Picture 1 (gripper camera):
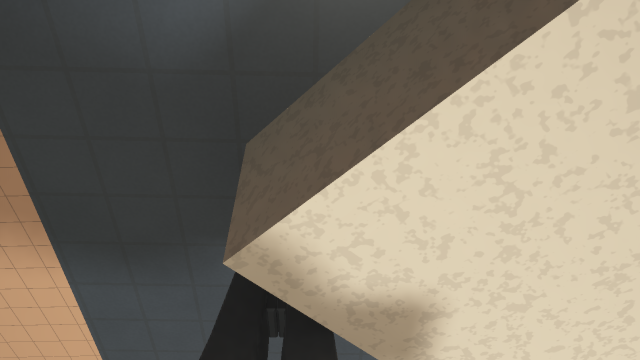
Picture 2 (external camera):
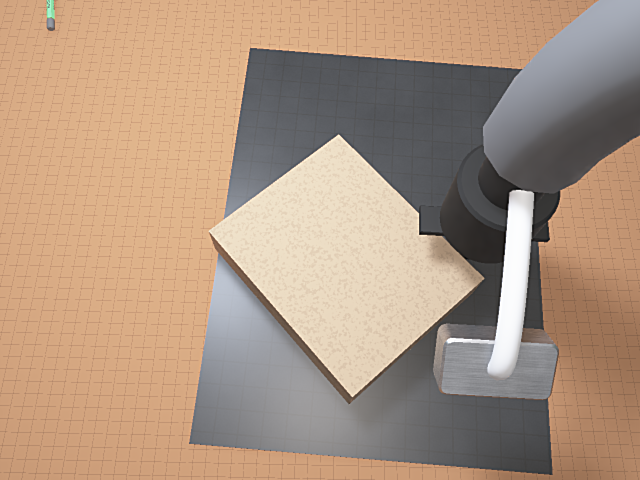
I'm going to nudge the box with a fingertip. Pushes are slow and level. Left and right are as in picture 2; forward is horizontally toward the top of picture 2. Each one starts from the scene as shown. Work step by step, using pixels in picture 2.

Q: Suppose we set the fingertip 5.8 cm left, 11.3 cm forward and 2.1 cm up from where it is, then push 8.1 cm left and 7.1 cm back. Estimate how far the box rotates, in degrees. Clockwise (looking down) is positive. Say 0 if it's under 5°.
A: Center of mass: [343, 262]
Path: [390, 119] to [293, 192]
Looking along the push, its line passes 6.8 cm right of the center of mass.
Pushing on the right turns it counterclockwise.
Answer: -28

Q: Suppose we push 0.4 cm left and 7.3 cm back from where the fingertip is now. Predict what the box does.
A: Center of mass: [343, 262]
Path: [464, 253] to [467, 341]
Looking along the push, its line passes 9.8 cm left of the center of mass.
Pushing on the left turns it clockwise.
Answer: It slides, and turns clockwise by about 20° (seen from above).
